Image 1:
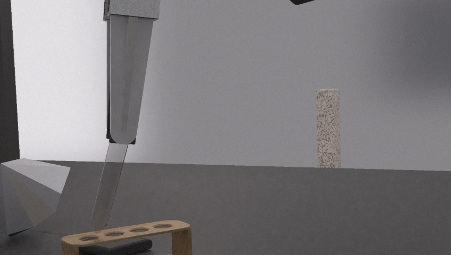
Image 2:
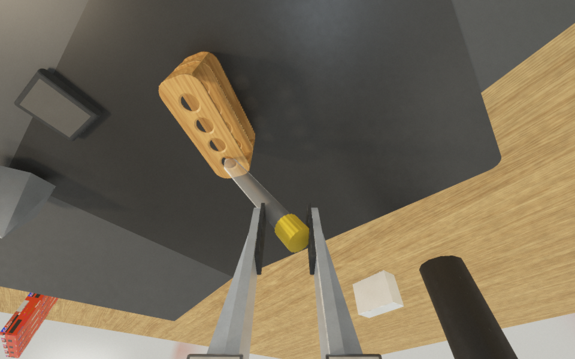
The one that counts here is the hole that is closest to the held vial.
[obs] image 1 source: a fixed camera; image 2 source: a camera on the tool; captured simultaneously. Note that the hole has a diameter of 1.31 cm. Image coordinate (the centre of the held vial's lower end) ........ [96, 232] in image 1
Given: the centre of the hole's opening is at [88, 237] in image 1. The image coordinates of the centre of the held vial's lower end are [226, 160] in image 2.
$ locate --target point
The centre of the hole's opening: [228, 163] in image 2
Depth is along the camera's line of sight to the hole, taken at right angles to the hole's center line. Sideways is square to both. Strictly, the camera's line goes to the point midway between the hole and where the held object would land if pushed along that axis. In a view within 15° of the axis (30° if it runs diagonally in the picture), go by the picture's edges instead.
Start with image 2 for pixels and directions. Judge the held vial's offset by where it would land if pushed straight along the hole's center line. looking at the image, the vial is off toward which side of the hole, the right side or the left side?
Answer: the left side
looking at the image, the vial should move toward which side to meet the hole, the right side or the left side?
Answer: the right side
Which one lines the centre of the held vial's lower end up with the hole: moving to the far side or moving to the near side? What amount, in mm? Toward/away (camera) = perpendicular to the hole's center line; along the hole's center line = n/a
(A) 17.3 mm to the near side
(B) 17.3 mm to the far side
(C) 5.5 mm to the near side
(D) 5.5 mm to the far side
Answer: D
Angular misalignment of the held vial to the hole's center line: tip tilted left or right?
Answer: left
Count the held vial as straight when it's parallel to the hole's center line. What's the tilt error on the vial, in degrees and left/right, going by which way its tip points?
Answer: 25.2° left
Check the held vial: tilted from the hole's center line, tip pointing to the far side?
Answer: yes
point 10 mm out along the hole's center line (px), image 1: [87, 223]
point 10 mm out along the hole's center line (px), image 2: [226, 170]
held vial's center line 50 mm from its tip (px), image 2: [251, 187]
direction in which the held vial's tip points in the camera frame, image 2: [-0.53, -0.43, 0.73]
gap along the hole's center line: 3.7 mm
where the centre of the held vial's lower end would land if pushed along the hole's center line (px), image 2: [227, 157]
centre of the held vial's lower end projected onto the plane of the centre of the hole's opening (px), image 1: [97, 237]
